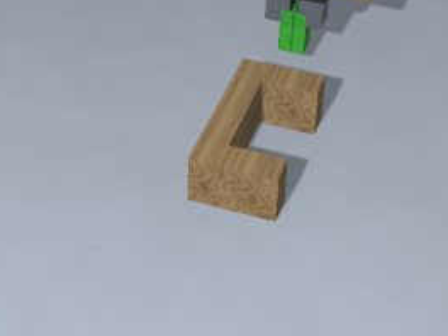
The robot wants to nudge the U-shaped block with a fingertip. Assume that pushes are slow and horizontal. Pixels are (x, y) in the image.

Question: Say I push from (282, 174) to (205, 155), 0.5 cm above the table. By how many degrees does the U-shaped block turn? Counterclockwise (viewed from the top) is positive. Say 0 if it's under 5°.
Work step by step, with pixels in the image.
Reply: In the image, it goes mostly left.
The center of mass is at (248, 133). Projected to the push's height, it's at (247, 147).
The push's line passes below the center of mass.
Pushing left, below the center of mass, turns it clockwise.
Answer: -29
